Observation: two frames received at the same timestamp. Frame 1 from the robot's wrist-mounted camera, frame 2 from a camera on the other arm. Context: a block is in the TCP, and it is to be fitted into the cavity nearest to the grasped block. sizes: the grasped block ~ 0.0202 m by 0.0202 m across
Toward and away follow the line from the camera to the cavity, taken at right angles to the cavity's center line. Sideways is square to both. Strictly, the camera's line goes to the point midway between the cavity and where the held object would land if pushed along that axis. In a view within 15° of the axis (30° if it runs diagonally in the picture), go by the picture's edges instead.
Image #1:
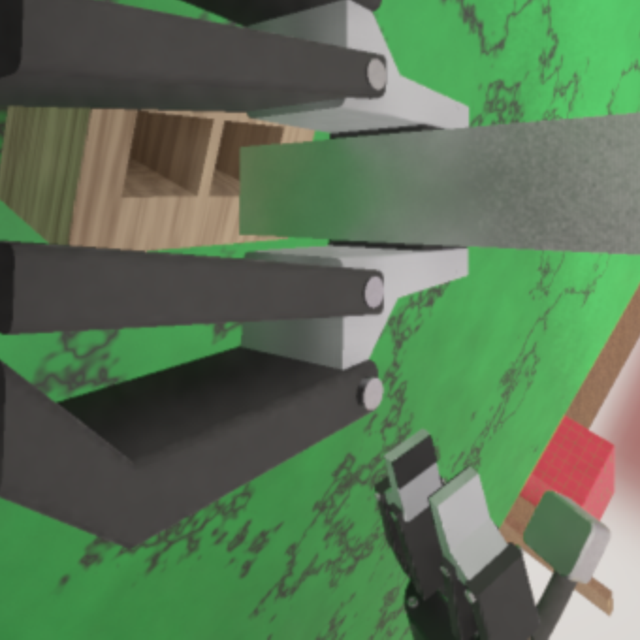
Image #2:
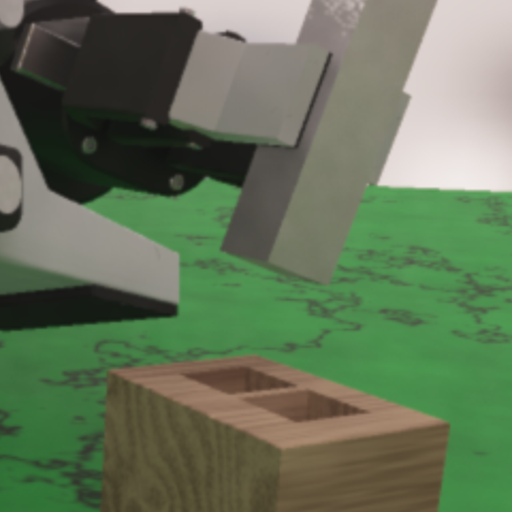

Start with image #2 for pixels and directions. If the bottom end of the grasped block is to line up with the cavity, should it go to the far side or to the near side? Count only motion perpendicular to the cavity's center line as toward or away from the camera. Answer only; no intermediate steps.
Far side

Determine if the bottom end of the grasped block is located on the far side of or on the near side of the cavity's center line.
Near side
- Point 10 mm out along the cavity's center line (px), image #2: [241, 343]
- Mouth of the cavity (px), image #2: [238, 380]
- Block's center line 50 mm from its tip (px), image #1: [450, 189]
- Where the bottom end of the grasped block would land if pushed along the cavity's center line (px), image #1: [199, 154]
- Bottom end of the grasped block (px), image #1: [272, 192]
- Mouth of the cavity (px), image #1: [169, 156]

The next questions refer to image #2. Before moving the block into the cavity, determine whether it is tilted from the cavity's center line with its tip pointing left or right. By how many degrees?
Left, 15°

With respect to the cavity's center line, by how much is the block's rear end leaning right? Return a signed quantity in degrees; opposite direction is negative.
15
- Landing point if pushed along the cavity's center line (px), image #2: [262, 387]
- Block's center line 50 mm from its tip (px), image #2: [346, 72]
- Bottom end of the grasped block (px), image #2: [273, 268]
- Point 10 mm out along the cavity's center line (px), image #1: [191, 168]
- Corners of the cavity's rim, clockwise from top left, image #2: [178, 374], [246, 366], [299, 386], [229, 394]
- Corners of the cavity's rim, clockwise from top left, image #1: [137, 110], [214, 118], [197, 196], [121, 197]

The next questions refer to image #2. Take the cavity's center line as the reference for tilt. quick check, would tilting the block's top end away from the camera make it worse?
yes

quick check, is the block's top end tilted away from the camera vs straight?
yes
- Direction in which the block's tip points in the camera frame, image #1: [-0.79, 0.01, 0.61]

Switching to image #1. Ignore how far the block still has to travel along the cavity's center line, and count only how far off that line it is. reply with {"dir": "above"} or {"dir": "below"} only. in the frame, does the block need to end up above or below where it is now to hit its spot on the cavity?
{"dir": "below"}

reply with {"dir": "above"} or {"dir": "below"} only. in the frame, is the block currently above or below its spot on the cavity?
{"dir": "above"}
